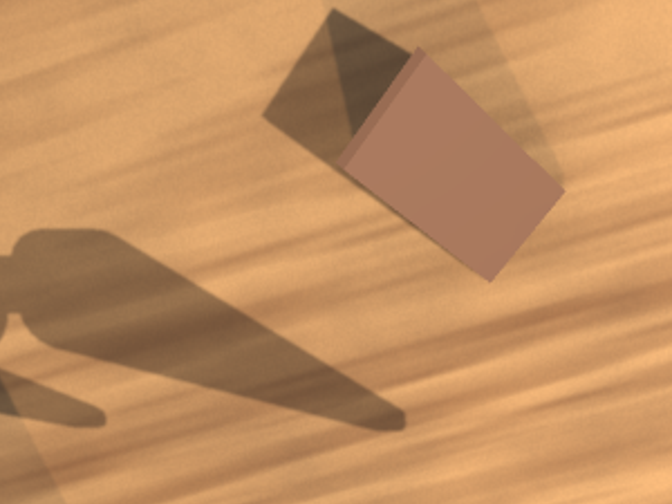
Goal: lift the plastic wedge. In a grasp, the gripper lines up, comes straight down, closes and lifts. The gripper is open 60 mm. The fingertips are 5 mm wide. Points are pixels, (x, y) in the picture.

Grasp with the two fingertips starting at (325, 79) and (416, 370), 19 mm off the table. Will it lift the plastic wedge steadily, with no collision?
No
